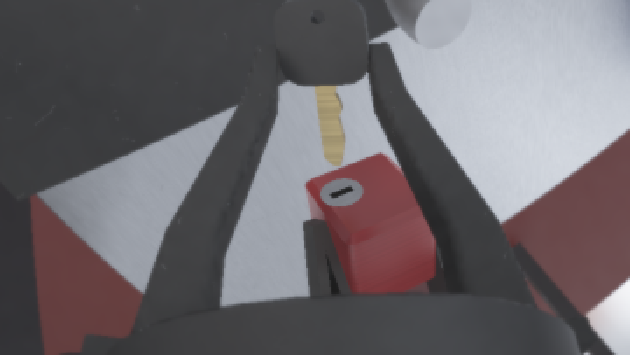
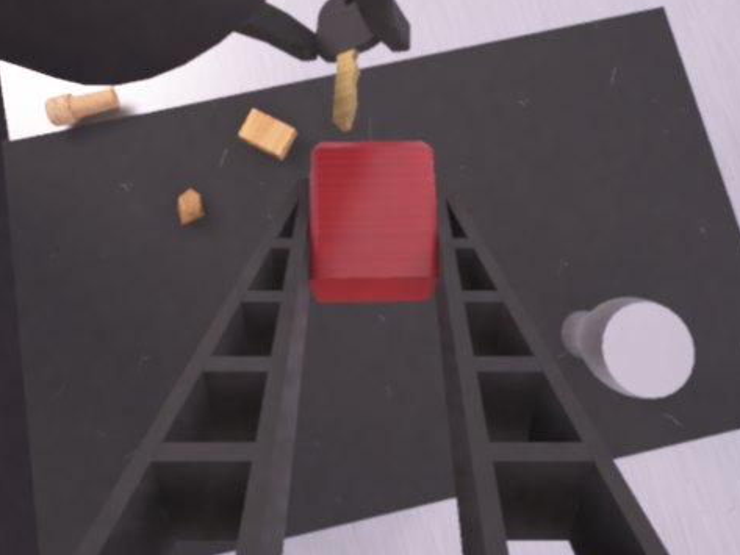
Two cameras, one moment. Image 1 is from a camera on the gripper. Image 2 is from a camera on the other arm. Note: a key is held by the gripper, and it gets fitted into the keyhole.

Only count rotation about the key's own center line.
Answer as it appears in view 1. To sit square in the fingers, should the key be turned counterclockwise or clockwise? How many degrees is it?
Counterclockwise, 13.1 deg
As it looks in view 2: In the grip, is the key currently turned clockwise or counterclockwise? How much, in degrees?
Counterclockwise, 13.1 deg
